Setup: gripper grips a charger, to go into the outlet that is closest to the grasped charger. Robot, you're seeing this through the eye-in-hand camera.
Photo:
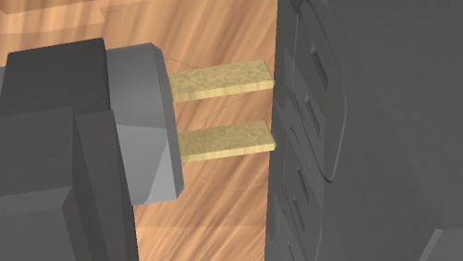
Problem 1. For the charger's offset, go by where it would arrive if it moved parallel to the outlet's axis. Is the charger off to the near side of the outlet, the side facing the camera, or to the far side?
far
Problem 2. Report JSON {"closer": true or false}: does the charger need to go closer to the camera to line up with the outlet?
{"closer": true}
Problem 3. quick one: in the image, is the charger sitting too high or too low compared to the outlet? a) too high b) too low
b
